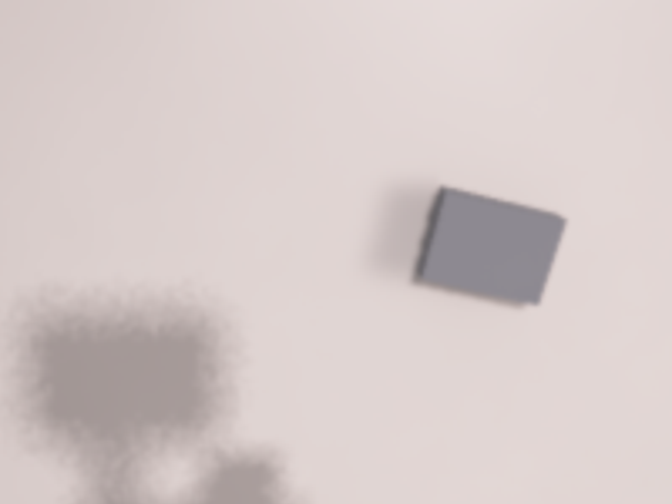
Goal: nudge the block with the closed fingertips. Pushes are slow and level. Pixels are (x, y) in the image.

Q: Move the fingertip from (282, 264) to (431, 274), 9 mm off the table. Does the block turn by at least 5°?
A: Yes.
